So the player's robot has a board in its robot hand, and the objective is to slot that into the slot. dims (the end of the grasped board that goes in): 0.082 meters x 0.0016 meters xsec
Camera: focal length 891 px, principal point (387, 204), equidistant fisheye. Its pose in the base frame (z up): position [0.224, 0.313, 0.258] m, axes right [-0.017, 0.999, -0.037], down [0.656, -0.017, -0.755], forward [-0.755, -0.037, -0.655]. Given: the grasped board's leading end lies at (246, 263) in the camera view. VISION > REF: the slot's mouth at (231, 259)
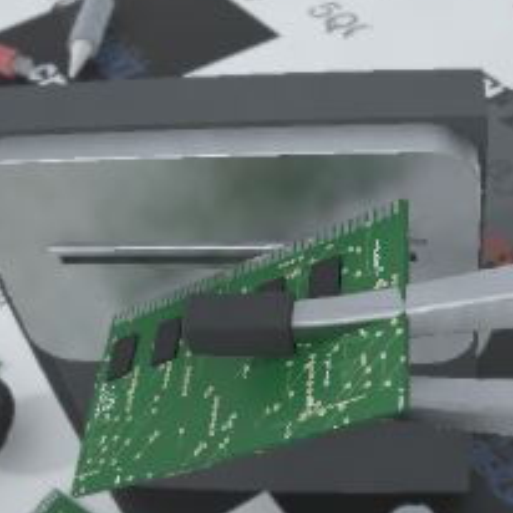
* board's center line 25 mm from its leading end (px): (232, 355)
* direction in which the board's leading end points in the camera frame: [0.01, -0.71, 0.71]
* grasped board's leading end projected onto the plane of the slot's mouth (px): (247, 259)
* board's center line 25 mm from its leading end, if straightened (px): (230, 350)
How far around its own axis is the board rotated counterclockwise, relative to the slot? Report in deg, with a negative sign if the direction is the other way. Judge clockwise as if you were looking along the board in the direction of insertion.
28
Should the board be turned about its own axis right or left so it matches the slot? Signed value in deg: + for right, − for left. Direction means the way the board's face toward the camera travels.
28
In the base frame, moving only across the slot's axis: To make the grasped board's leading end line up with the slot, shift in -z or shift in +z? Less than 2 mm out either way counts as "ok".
ok
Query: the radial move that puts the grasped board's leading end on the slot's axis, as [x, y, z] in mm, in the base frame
[0.0, -3.7, 0.0]
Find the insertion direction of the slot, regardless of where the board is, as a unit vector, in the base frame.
[-1.00, 0.00, 0.00]
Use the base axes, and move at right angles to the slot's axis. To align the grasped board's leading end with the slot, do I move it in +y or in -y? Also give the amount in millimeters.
3.7 mm -y
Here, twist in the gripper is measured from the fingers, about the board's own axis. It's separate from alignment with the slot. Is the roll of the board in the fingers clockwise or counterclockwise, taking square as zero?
counterclockwise
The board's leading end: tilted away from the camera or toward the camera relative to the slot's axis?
toward
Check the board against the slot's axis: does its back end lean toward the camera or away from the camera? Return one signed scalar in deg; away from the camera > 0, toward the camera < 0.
4
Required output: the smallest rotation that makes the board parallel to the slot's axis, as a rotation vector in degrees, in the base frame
[0, -4, 0]
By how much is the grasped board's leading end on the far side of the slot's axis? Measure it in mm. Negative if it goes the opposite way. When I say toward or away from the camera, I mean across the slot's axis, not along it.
-1.1
